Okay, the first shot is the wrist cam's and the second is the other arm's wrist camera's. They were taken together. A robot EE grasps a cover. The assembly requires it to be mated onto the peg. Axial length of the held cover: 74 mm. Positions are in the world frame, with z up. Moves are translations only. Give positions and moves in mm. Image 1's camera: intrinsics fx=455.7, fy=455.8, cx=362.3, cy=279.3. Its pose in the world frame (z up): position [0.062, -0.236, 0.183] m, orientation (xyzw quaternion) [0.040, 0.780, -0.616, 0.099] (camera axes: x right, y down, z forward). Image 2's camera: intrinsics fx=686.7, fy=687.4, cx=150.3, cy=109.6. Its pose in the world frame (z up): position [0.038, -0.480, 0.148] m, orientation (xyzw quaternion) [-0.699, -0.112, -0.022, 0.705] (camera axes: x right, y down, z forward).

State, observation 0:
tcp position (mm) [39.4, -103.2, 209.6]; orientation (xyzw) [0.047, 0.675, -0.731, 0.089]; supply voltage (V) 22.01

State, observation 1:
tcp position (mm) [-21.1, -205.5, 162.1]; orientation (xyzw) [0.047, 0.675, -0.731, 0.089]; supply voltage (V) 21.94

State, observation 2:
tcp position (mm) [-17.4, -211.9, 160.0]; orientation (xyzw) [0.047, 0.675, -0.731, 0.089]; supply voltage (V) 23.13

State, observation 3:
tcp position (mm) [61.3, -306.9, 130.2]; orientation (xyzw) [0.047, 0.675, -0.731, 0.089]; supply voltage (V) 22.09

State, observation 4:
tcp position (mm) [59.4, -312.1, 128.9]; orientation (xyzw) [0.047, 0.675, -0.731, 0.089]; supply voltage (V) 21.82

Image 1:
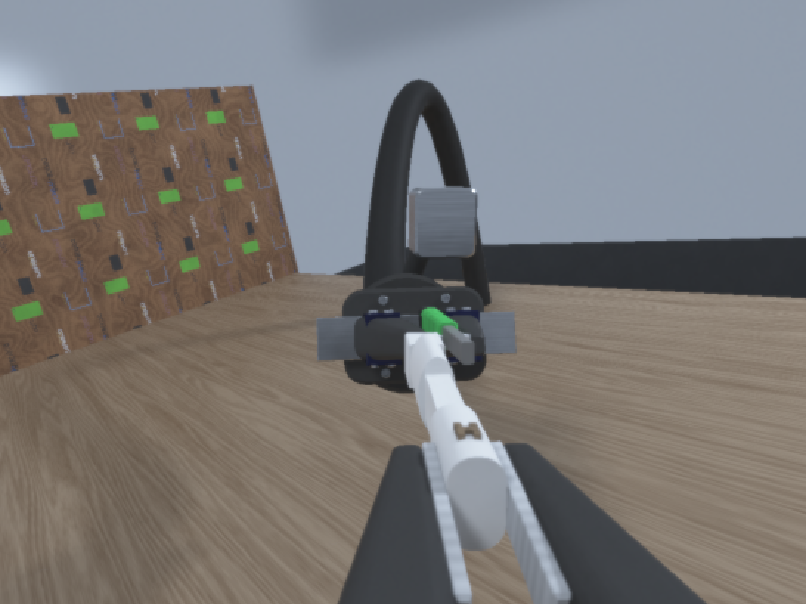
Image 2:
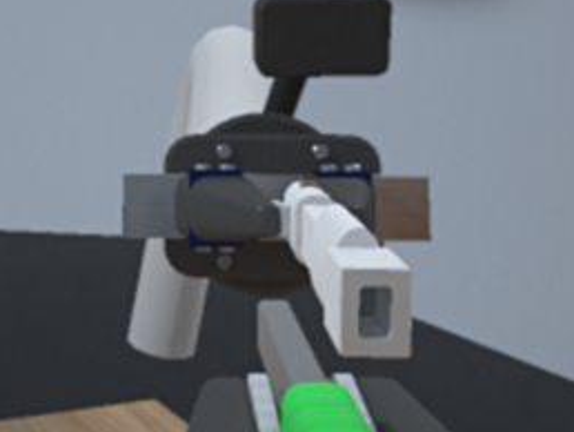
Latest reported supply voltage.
21.82 V
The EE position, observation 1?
[-21.1, -205.5, 162.1]
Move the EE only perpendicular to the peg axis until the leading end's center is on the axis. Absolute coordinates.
[44.4, -313.9, 124.8]
